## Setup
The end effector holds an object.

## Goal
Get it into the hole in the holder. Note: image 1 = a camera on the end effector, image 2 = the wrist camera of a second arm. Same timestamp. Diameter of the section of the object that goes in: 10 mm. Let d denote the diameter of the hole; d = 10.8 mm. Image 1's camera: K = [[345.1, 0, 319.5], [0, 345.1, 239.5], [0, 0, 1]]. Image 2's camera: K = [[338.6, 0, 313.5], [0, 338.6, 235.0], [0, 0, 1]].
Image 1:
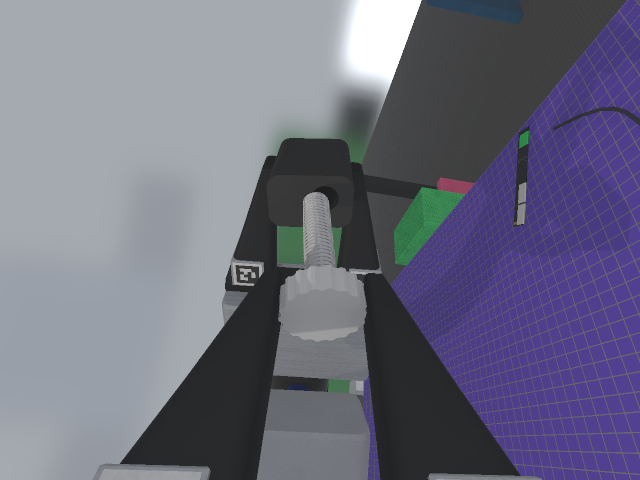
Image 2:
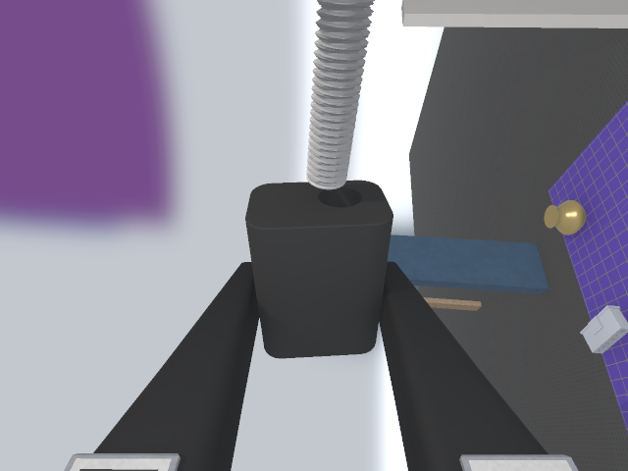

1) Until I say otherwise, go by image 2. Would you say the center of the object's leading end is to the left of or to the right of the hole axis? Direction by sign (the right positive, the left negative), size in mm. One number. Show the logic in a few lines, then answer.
Tip at (326, 178), hole at (339, 196)
Gap along the axis ≈ 4.5 mm
Pushed straight in, it lands at (326, 195)
Its miss has a component of 13.7 px to the left
Scale that way ≈ 4.05 px/mm
Offset = 13.7 / 4.05 = 3.4 mm
=> -3.4
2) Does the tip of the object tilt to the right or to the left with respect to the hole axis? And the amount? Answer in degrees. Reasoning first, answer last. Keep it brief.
Tip at (326, 178)
30 mm back along its center line: (341, 37)
If it were straight, that would be at (327, 33)
The difference has a component of 14.4 px to the right
At about 5.39 px/mm, that's 14.4 / 5.39 = 2.7 mm
Its back end leans asin(2.7 / 30) = 5° that way, so its tip points to the left
=> Left, 5°
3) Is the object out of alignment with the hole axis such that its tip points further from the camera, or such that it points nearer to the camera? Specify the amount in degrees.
Further, 8°
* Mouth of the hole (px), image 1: (324, 198)
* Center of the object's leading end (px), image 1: (315, 202)
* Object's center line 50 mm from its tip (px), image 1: (323, 313)
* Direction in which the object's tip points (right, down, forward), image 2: [-0.07, 0.74, 0.67]
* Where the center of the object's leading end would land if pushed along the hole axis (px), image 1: (316, 196)
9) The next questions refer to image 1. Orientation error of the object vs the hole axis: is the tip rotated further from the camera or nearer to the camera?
Nearer
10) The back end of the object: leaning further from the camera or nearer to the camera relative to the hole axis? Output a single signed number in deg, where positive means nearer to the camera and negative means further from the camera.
-9
